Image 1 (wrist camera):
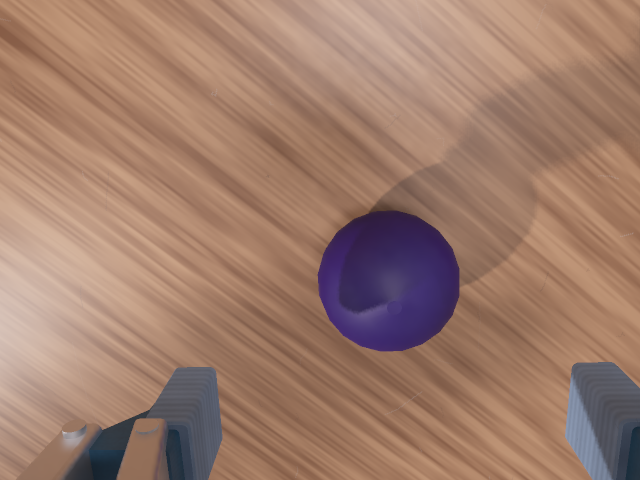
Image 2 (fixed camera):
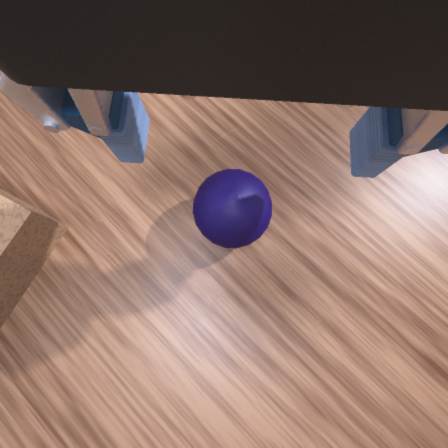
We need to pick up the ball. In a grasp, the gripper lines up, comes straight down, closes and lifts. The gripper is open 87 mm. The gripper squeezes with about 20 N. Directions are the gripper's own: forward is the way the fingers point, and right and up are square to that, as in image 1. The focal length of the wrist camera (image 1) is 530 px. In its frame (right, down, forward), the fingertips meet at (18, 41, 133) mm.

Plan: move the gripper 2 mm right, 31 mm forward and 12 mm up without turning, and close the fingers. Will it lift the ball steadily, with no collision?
No.

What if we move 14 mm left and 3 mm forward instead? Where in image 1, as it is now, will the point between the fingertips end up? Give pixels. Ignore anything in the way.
(336, 397)

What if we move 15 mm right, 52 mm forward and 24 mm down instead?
(420, 378)

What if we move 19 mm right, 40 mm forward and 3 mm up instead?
(439, 324)

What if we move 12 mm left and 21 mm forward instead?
(342, 363)

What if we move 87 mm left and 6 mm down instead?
(58, 426)

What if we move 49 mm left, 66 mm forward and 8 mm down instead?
(245, 324)
